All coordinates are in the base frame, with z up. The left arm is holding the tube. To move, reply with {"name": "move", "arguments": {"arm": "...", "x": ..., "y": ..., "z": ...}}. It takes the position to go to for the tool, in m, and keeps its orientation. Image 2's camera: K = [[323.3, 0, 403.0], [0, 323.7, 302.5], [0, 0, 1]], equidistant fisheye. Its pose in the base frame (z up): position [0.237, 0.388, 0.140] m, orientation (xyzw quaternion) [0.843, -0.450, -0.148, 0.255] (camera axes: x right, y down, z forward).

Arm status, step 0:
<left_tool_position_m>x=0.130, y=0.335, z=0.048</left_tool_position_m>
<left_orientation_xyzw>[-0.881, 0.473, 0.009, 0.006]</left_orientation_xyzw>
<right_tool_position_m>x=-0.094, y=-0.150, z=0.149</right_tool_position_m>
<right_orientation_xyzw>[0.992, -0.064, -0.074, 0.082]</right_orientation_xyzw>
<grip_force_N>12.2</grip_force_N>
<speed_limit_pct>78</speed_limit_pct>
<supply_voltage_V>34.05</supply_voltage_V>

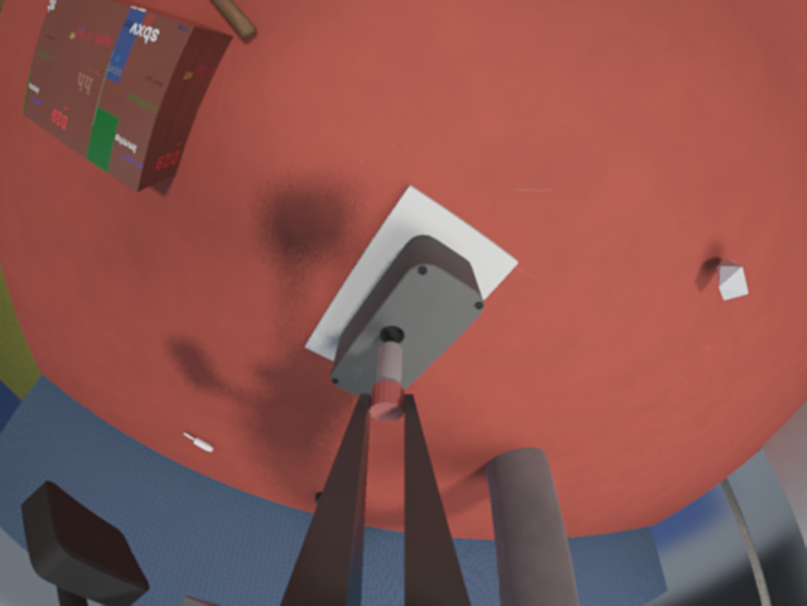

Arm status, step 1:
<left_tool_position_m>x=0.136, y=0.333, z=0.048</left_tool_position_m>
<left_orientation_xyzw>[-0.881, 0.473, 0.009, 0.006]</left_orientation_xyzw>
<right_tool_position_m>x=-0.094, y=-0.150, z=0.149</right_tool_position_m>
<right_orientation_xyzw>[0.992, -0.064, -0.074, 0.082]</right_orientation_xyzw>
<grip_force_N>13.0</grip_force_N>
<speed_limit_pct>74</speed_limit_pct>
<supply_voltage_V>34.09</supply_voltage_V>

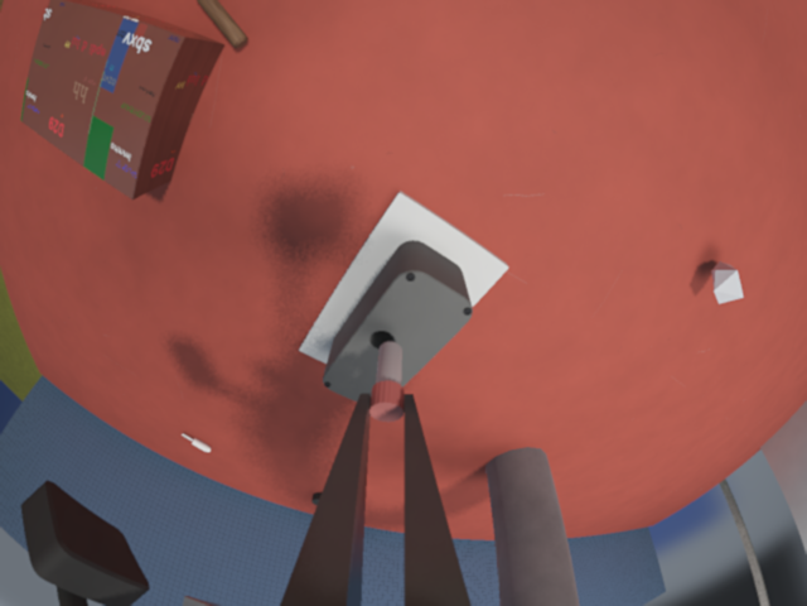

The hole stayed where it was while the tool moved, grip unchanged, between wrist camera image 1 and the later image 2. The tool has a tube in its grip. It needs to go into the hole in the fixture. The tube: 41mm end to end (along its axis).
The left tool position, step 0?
x=0.130, y=0.335, z=0.048
